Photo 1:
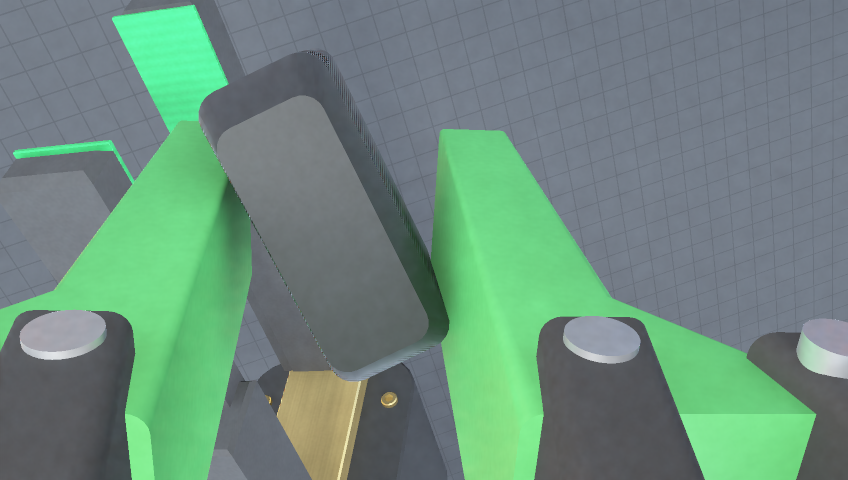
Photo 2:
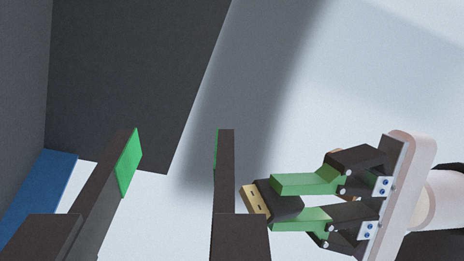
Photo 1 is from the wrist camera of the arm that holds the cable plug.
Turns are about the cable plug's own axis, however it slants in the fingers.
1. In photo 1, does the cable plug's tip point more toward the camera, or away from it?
Away
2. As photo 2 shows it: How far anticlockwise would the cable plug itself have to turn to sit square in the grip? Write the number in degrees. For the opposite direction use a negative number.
28
